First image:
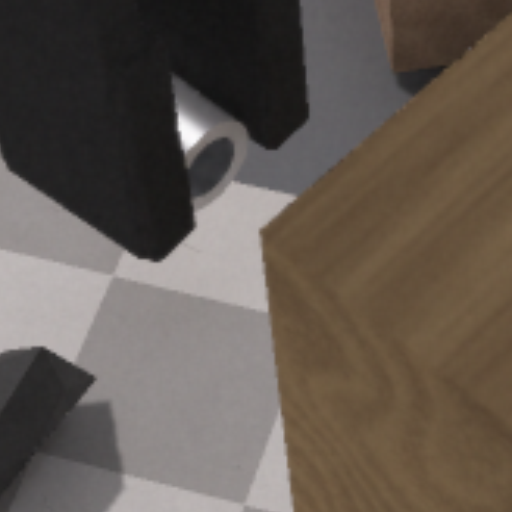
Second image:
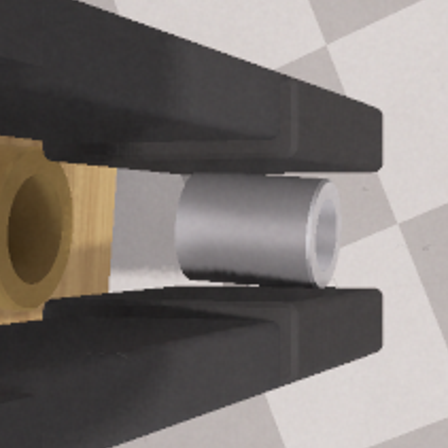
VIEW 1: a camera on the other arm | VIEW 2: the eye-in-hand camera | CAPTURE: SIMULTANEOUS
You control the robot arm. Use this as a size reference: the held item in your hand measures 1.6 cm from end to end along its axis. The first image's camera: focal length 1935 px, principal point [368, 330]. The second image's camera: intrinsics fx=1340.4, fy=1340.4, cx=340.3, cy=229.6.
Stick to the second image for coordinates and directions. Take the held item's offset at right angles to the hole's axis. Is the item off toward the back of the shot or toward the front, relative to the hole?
Toward the back
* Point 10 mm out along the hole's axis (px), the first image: [271, 180]
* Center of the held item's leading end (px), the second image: [197, 225]
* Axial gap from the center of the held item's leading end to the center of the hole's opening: 18.6 mm
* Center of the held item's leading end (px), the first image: [209, 167]
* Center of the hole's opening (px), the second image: [35, 229]
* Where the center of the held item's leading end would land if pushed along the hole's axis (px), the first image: [326, 255]

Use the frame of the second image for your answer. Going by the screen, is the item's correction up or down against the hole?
The correction is down on the screen.

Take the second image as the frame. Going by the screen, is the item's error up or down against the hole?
The error is up on the screen.
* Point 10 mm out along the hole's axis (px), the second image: [114, 235]
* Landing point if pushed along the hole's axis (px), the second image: [51, 214]
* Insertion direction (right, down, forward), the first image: [0.73, 0.56, -0.38]
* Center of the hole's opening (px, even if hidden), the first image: [335, 228]
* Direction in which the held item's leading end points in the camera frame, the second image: [-0.96, -0.07, 0.27]
